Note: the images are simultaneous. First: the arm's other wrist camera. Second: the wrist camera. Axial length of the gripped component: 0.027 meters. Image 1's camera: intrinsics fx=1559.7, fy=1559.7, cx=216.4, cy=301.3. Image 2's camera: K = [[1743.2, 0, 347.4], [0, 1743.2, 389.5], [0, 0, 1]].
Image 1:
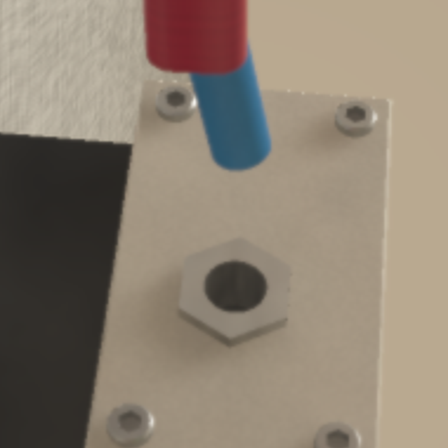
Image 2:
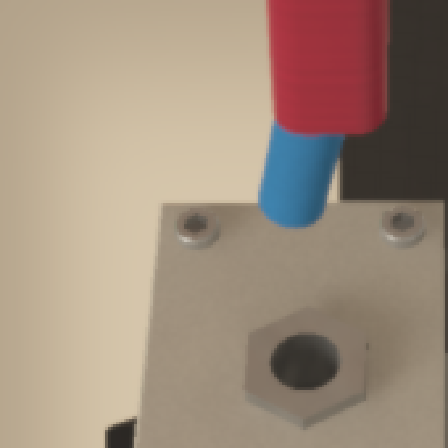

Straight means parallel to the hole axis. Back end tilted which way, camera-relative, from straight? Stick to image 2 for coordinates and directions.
Toward the camera.
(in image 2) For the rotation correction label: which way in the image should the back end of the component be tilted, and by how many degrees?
Left, 12°
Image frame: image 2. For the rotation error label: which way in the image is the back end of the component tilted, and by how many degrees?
Right, 12°
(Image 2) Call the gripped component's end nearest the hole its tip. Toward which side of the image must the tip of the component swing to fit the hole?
Right
